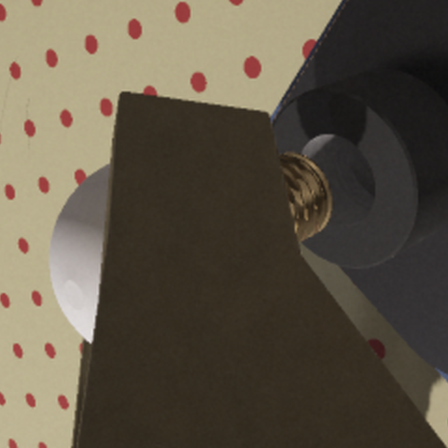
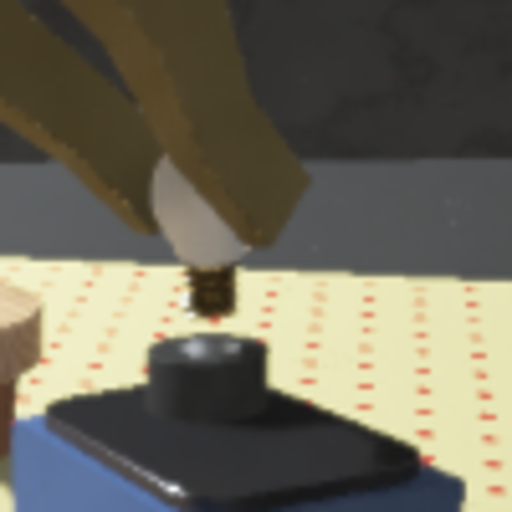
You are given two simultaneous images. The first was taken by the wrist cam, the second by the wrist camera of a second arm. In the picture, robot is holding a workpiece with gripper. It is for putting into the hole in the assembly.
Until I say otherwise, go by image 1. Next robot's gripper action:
It's lined up and straight, so push it straight in.

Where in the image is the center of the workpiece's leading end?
[299, 193]

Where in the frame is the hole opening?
[335, 181]

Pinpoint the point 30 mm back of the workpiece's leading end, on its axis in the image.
[134, 267]

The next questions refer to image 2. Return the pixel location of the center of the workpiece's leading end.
[209, 314]

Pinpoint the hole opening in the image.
[206, 347]

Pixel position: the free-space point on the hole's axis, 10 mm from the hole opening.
[207, 302]

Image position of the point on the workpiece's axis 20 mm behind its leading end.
[211, 222]

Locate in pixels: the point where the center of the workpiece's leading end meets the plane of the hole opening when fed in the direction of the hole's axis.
[209, 347]

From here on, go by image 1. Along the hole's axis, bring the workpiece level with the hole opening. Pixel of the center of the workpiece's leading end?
[333, 178]
